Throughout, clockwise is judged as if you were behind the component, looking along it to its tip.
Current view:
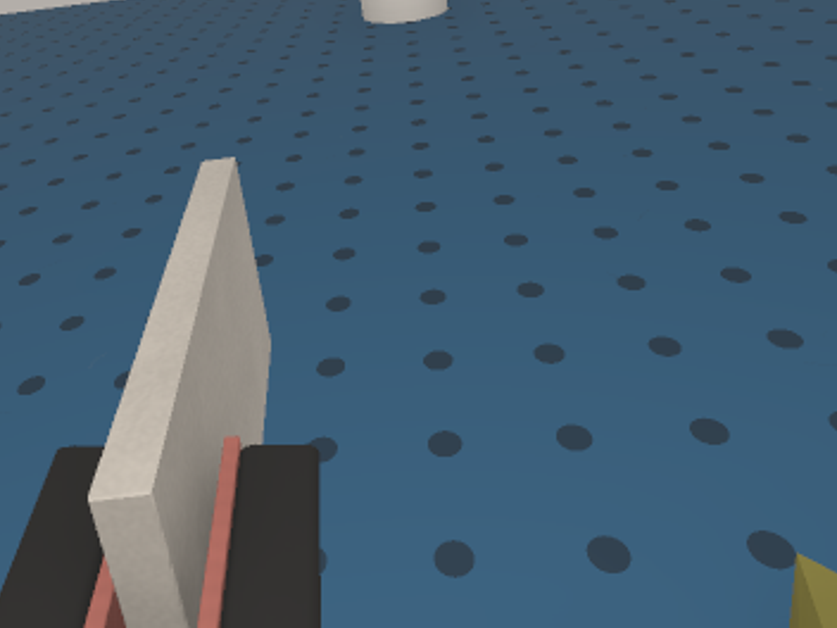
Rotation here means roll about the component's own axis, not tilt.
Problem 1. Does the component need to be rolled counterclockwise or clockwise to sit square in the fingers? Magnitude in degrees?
Clockwise, 8 degrees
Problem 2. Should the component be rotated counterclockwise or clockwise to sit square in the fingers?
Clockwise
